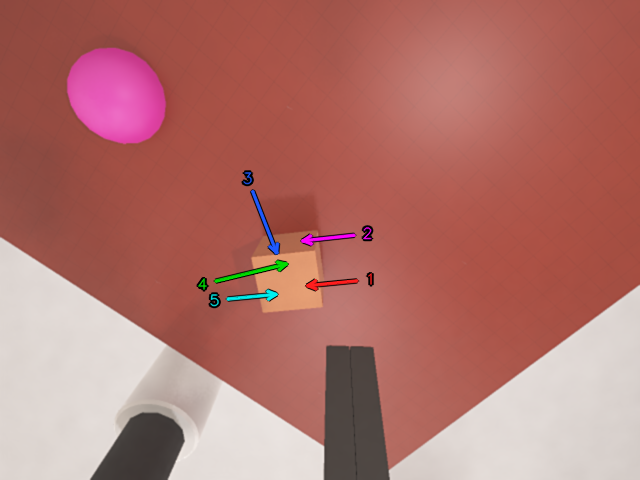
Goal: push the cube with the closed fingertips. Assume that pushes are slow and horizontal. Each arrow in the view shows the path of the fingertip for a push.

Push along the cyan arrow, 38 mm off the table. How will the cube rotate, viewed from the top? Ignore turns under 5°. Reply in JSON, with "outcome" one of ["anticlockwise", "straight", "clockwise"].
{"outcome": "anticlockwise"}
